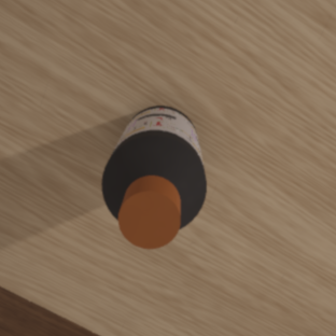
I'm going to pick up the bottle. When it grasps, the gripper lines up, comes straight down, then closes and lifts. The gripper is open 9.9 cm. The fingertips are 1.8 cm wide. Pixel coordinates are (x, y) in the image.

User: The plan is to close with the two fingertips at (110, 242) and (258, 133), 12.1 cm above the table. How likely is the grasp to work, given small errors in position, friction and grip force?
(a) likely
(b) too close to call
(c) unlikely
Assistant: b
